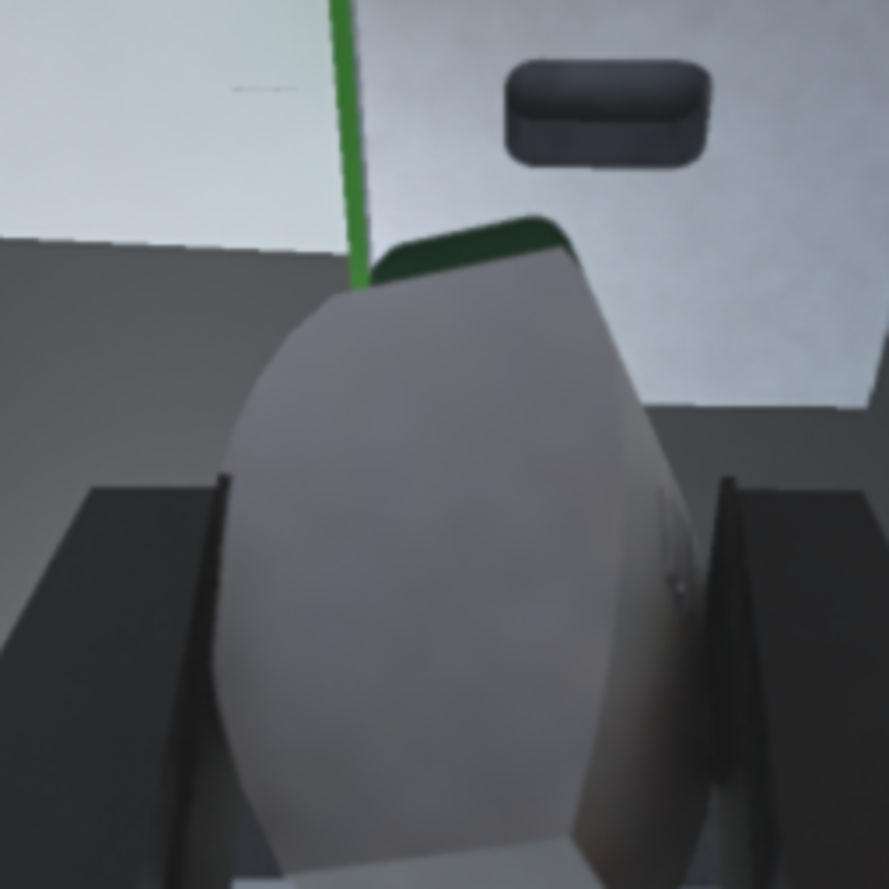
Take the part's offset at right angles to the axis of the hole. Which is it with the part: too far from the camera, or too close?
Too far from the camera, 0.7 mm.
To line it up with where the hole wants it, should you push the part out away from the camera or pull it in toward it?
Pull in
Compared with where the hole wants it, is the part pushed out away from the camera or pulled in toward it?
Pushed out
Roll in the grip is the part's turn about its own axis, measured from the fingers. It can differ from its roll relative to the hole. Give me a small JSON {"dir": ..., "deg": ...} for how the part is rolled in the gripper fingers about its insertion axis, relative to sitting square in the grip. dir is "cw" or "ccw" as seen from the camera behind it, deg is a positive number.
{"dir": "ccw", "deg": 18}
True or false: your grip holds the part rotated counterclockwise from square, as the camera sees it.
True
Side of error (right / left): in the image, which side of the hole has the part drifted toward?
Left
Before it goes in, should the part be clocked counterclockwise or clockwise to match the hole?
clockwise
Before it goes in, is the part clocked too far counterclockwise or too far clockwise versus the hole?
counterclockwise
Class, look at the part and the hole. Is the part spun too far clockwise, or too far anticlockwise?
anticlockwise
